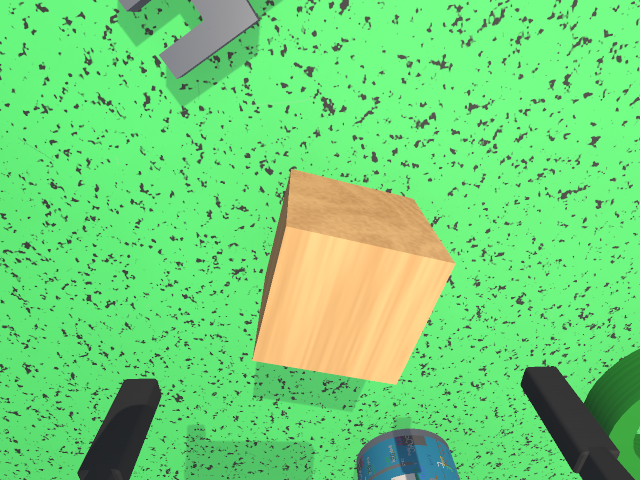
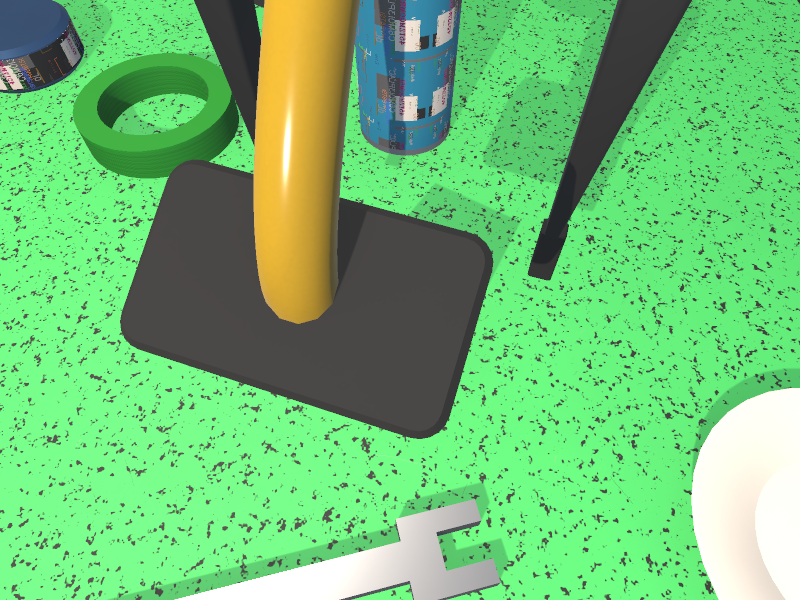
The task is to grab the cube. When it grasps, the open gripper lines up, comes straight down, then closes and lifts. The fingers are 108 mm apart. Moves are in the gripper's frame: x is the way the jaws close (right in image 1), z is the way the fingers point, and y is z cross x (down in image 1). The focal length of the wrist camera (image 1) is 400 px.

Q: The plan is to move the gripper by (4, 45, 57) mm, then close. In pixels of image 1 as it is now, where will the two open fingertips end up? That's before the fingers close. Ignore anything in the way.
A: (224, 359) and (449, 352)

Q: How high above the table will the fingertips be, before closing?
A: 31 mm

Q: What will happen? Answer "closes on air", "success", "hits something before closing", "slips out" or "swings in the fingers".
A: closes on air

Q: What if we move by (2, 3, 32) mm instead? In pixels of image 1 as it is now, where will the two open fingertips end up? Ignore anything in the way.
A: (195, 323) and (485, 316)

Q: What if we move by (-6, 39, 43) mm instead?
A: (195, 373) and (441, 366)
